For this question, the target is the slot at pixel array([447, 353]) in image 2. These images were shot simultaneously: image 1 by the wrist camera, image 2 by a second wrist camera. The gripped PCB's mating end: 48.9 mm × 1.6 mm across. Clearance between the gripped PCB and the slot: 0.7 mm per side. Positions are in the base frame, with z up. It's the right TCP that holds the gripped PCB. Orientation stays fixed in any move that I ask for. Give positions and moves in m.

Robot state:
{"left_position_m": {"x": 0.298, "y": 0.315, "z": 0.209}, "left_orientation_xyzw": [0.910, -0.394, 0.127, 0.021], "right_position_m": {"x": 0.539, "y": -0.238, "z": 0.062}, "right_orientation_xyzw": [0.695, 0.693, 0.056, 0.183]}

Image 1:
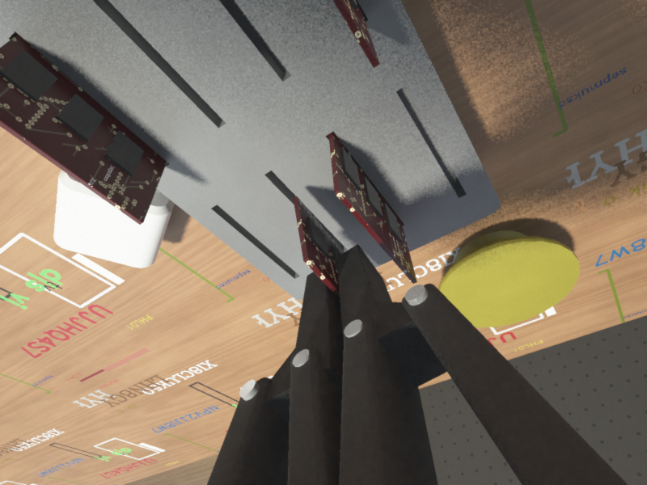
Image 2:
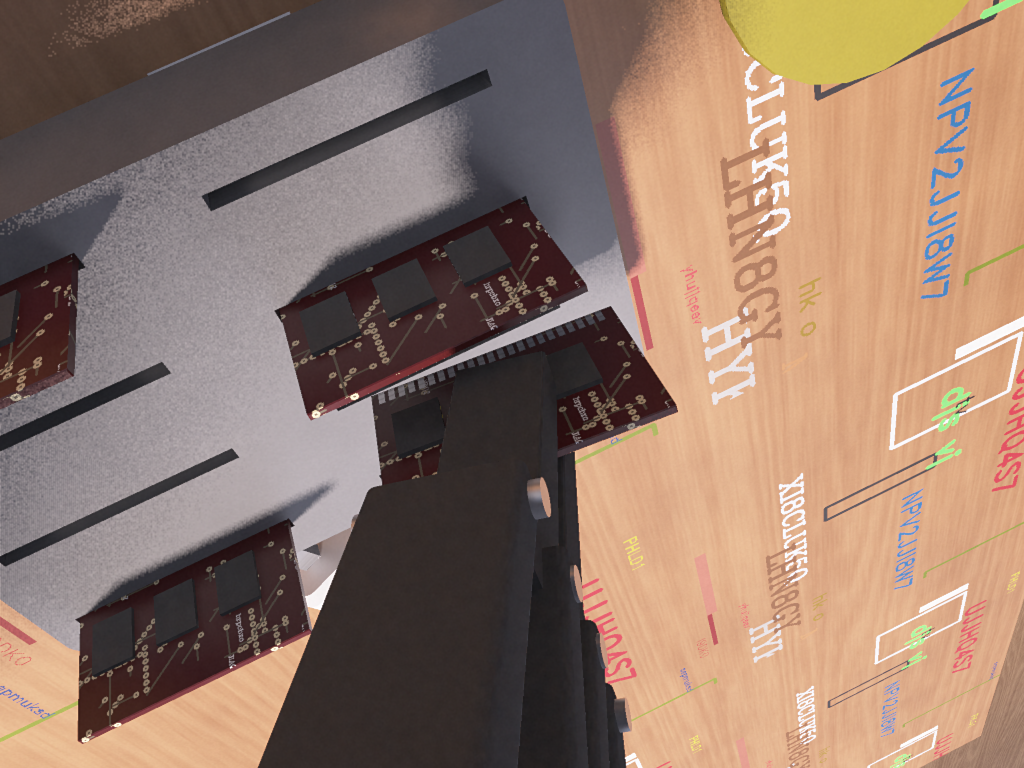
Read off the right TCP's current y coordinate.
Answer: -0.238

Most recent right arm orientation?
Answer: [0.695, 0.693, 0.056, 0.183]
